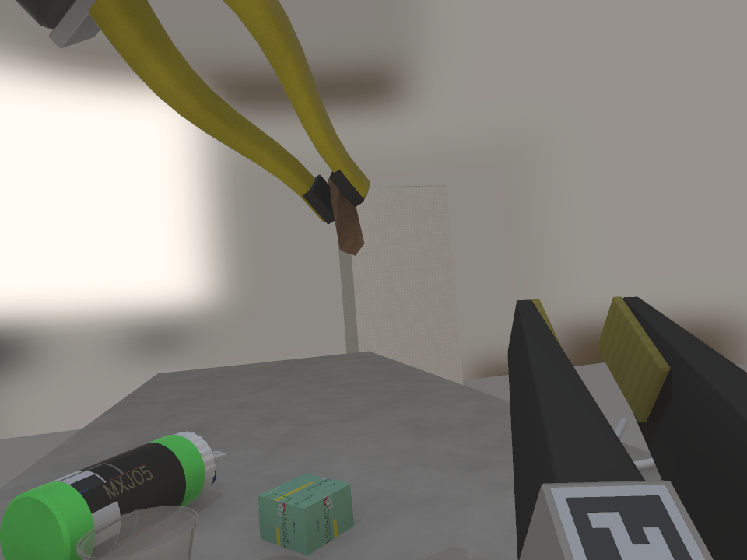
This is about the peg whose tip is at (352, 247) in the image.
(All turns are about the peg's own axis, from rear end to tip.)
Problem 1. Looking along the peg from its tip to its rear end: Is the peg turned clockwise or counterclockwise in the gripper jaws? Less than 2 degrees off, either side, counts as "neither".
Counterclockwise
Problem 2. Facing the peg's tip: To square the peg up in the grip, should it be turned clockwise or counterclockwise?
Clockwise
